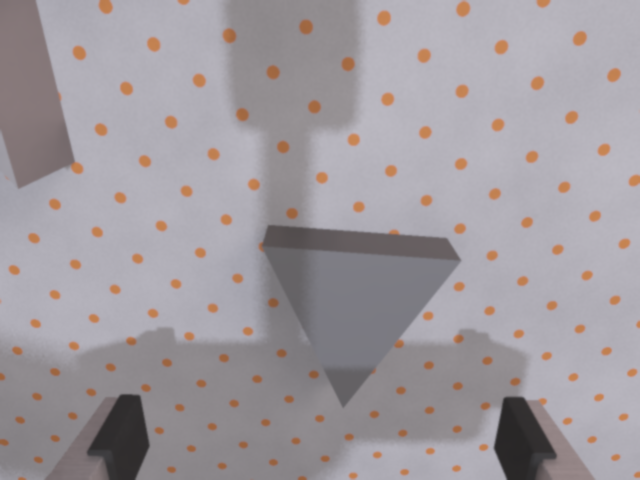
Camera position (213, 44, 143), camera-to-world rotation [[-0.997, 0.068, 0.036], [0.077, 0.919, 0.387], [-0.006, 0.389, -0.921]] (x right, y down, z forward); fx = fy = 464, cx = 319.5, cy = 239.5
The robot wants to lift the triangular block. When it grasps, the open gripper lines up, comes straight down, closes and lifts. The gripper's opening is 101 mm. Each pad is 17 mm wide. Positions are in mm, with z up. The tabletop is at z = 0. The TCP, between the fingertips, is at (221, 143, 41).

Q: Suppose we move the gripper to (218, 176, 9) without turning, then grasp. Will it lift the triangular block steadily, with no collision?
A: No
